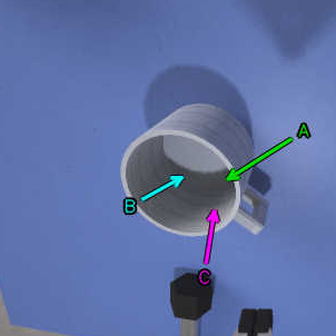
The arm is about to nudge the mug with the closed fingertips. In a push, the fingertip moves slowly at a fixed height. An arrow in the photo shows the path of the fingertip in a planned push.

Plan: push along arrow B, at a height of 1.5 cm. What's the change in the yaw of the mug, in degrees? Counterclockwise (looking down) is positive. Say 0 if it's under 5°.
0
